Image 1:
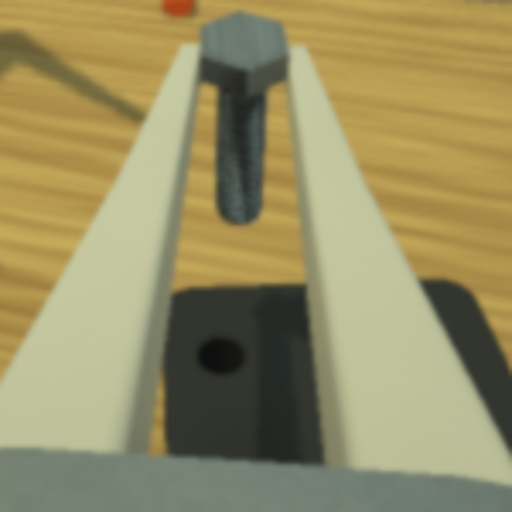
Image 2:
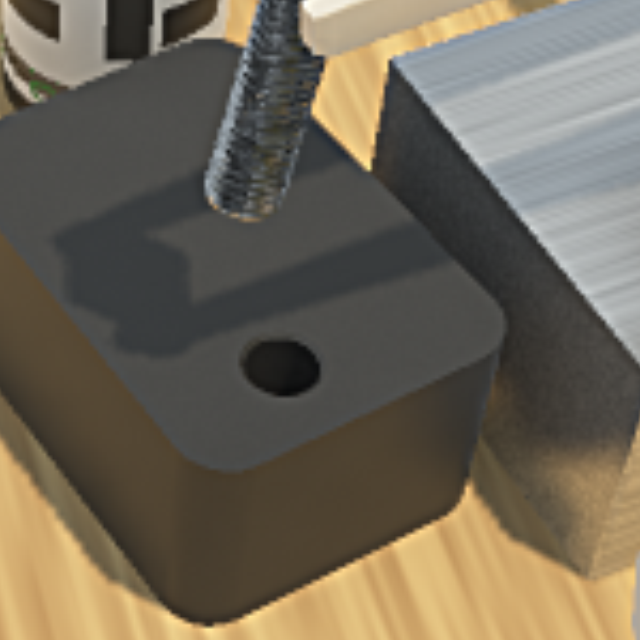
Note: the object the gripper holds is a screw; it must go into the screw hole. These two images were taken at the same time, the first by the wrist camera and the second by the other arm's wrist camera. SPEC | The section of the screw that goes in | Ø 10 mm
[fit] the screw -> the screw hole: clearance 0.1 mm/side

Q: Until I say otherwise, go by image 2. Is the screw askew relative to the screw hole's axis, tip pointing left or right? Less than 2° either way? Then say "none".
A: left
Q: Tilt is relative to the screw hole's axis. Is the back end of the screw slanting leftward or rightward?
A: It slants rightward.
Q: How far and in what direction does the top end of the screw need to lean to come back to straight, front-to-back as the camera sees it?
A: 5.5° toward the camera
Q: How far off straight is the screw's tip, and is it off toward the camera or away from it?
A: 5.5°, toward the camera
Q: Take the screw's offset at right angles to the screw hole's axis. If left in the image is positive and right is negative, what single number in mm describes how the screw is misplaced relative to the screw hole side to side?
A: +7.9 mm
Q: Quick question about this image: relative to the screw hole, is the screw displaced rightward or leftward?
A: It's displaced leftward.
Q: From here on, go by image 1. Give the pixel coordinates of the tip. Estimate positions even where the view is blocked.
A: x=238, y=208
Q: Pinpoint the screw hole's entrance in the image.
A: x=221, y=353
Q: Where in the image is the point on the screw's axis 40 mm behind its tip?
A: x=242, y=57
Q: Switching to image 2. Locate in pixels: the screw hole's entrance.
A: x=282, y=363
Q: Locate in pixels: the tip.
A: x=242, y=195
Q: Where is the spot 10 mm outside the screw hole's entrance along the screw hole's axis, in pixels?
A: x=289, y=315
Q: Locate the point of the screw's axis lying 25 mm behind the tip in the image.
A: x=290, y=37
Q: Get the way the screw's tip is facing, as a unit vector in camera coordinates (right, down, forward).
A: [-0.10, 0.69, 0.71]
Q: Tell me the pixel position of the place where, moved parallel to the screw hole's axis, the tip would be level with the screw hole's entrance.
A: x=222, y=363
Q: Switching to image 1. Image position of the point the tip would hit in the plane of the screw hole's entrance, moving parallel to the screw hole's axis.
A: x=236, y=328
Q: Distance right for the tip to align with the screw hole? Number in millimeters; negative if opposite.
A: -3.3
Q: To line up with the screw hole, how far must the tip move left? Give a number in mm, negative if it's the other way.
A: 3.3
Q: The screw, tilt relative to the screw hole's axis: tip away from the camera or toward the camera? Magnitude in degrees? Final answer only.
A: away, 9.5°
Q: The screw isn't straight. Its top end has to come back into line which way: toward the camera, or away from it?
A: away
